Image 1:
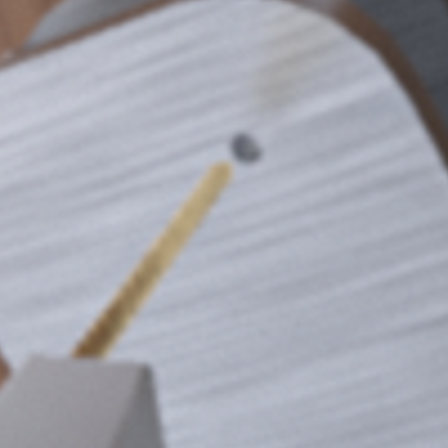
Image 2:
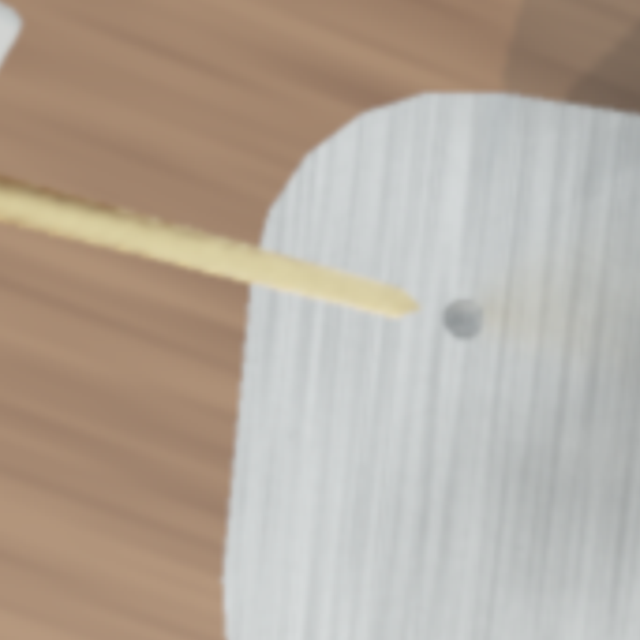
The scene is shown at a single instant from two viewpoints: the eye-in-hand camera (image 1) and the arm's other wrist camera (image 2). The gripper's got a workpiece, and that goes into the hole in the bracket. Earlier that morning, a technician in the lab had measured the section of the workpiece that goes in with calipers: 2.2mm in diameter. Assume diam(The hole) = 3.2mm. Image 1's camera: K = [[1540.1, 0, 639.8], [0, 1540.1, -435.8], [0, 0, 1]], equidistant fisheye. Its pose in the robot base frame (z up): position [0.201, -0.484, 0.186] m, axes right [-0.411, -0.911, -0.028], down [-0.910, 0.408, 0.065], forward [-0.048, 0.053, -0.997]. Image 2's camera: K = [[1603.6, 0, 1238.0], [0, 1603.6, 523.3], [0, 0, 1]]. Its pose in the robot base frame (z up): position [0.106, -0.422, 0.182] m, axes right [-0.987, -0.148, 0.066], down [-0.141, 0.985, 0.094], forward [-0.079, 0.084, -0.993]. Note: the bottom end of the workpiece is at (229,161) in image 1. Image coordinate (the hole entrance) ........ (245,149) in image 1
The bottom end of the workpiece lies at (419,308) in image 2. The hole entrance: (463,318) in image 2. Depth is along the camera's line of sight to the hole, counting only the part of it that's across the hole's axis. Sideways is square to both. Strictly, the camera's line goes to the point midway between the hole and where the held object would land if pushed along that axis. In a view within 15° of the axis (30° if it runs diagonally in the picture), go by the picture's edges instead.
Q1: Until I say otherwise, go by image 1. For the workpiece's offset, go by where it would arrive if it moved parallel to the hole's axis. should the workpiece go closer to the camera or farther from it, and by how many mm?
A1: farther from the camera, 1.0 mm
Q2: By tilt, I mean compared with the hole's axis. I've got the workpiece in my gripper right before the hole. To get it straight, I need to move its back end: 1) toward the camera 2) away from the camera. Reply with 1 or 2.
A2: 2
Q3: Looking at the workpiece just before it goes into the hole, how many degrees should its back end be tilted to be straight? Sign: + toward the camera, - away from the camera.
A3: -6°
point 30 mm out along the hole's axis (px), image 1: (149,300)
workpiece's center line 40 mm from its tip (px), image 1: (98,342)
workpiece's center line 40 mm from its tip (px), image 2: (11,200)
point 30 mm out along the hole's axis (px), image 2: (256,302)
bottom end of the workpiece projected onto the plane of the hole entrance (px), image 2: (450,310)
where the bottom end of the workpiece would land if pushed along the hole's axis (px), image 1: (244,138)
